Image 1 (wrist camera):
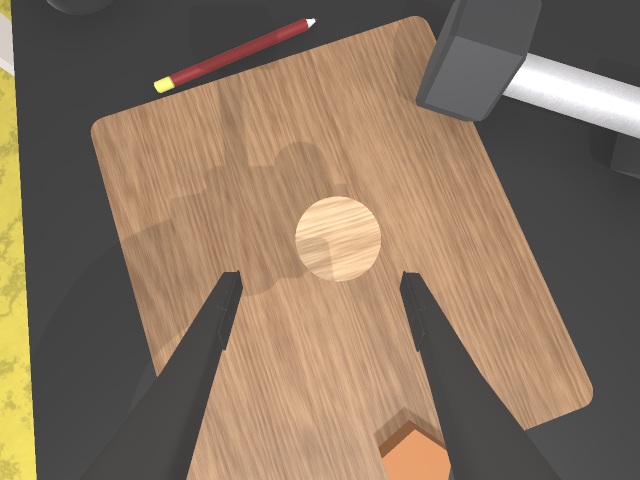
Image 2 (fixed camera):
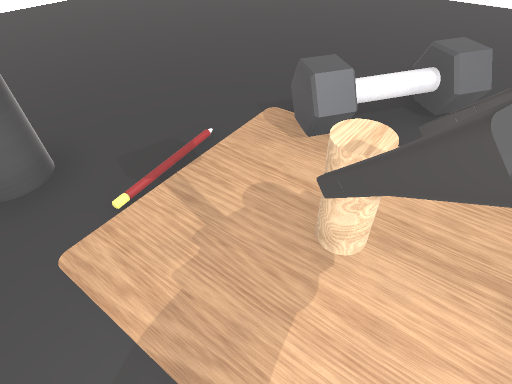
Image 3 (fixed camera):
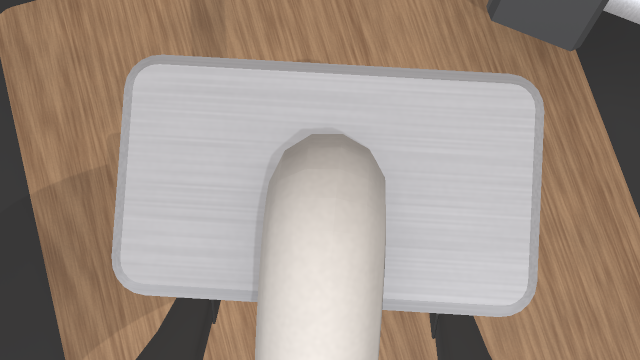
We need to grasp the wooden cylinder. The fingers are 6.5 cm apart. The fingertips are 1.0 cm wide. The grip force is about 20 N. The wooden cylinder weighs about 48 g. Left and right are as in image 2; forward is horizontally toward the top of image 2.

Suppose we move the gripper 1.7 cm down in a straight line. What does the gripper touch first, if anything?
Nothing
